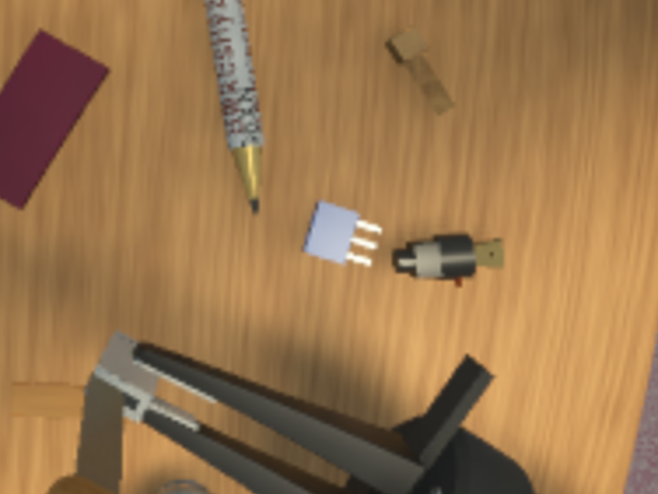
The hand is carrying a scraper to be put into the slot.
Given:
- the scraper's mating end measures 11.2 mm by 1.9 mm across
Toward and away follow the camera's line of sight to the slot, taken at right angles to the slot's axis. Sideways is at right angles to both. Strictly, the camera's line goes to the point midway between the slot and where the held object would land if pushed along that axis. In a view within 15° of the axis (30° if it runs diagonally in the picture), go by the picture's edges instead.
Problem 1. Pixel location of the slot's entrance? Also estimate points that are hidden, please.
(117, 395)
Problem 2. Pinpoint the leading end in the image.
(106, 383)
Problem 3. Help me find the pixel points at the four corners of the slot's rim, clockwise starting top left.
(101, 378), (140, 400), (134, 411), (94, 389)
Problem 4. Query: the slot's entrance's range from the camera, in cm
24.7 cm
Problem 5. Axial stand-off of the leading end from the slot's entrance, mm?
Unclear at this size: roughly 0 to 11 mm. A closer look would settle it.
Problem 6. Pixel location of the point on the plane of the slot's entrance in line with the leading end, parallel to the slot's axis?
(107, 380)
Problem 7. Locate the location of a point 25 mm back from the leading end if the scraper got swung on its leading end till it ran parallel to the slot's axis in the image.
(93, 410)
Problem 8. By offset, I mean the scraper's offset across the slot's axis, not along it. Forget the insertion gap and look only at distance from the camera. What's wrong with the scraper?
Too close to the camera.
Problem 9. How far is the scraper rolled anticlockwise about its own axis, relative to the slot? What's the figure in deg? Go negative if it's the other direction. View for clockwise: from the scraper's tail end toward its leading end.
-3
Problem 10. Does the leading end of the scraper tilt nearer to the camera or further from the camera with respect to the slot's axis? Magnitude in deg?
5° nearer
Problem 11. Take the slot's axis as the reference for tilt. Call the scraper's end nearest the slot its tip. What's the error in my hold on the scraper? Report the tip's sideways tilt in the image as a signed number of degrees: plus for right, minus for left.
-8°
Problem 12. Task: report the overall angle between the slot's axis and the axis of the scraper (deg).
9
